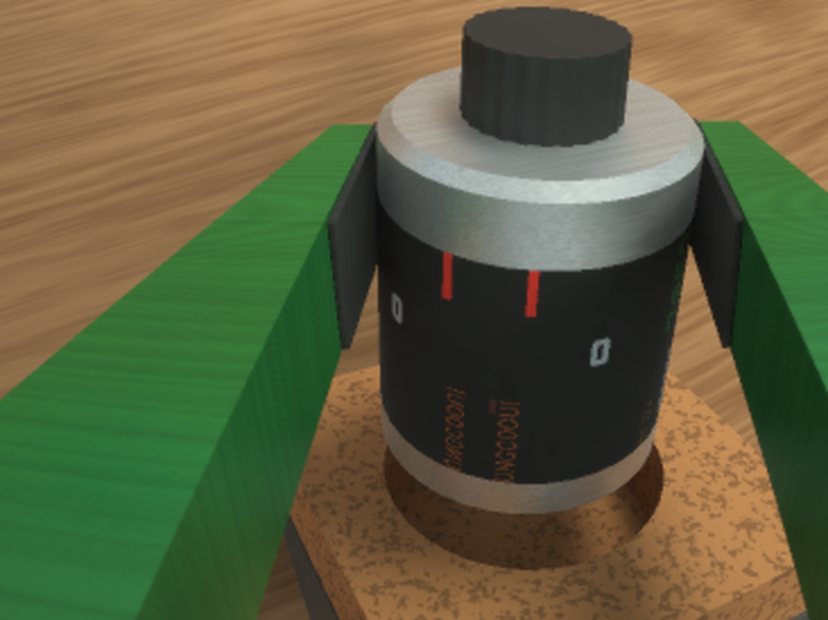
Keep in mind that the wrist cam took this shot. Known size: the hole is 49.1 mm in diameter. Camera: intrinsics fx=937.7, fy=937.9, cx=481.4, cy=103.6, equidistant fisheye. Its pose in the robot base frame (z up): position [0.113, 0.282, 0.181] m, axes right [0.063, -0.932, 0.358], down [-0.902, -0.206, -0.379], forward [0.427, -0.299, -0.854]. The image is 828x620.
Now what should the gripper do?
Shift the held part 1.7 mm right. Then slide it straight in.

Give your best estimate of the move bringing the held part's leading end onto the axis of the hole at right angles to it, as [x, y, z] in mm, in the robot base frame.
[-0.1, -1.6, 0.7]

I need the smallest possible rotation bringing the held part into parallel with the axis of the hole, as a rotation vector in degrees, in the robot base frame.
[0, 0, 0]

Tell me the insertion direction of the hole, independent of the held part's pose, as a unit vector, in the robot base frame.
[-0.68, -0.27, -0.69]

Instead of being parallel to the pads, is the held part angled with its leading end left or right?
left

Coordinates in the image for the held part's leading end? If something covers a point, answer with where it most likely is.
[518, 423]

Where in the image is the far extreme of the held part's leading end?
[524, 350]

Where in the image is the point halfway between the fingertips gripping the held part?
[536, 175]

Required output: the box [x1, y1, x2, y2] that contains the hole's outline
[383, 377, 663, 569]

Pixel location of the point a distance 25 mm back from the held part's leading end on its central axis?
[527, 303]

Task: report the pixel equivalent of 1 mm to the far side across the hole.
3.9

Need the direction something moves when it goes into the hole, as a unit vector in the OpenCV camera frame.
[-0.04, 0.92, 0.38]

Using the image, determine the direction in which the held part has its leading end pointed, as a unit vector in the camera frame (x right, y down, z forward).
[-0.04, 0.92, 0.38]

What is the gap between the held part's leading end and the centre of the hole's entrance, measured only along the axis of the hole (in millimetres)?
9.3

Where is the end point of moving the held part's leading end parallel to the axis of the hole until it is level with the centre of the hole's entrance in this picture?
[514, 462]

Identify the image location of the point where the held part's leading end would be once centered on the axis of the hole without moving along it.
[528, 424]

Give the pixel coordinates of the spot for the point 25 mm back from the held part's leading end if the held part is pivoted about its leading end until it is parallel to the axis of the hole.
[527, 303]
